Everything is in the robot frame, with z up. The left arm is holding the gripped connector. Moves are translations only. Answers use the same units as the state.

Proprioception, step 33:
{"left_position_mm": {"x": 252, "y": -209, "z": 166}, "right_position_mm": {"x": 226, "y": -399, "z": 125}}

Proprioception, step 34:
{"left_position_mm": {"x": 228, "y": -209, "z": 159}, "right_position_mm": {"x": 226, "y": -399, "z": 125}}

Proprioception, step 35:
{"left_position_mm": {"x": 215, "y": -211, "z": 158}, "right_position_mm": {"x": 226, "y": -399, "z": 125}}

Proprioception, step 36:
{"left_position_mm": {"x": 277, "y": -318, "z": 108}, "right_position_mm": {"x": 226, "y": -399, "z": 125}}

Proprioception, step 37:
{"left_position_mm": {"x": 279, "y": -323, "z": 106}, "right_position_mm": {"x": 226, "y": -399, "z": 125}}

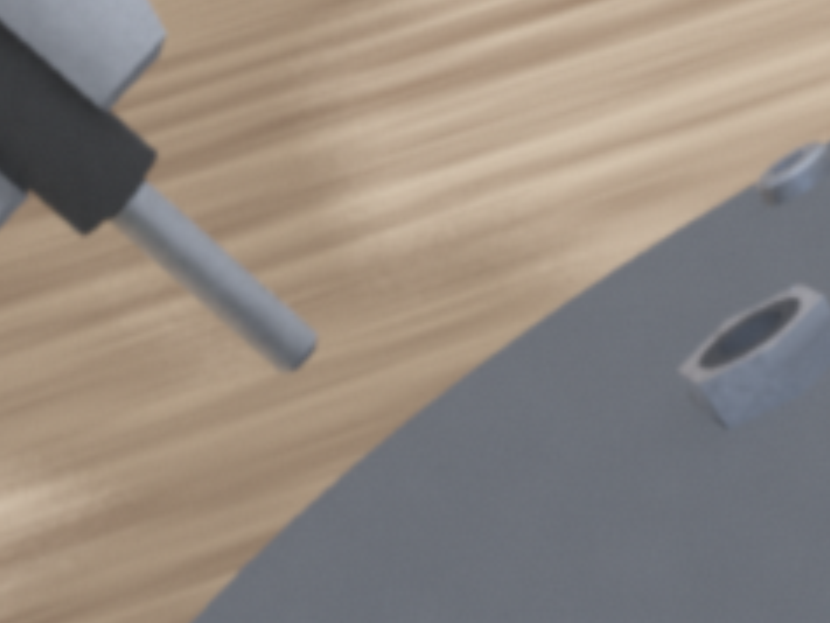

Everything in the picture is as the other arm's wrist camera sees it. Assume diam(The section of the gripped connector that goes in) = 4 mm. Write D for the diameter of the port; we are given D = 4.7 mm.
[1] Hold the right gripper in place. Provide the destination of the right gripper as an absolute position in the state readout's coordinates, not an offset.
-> {"x": 226, "y": -399, "z": 125}
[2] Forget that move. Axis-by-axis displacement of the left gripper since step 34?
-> {"x": 51, "y": -114, "z": -53}
